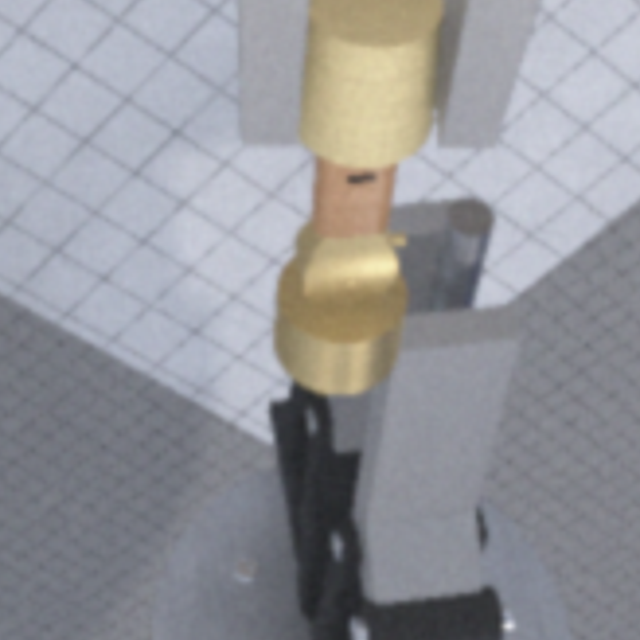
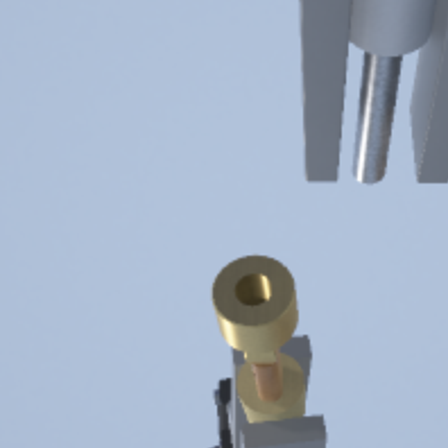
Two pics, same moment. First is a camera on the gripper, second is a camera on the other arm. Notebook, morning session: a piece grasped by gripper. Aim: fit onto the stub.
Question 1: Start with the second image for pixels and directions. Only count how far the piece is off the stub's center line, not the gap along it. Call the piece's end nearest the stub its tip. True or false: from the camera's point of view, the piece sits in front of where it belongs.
True
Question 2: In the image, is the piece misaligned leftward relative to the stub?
Yes
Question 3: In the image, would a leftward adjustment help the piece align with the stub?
No
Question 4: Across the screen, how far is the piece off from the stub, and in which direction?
20.0 mm to the left
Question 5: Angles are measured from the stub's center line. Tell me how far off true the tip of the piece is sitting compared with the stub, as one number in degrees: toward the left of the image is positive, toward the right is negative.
4°
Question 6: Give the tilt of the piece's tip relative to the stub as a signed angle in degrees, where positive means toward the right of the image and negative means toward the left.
-4°
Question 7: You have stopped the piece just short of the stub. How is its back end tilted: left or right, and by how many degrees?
Right, 4°
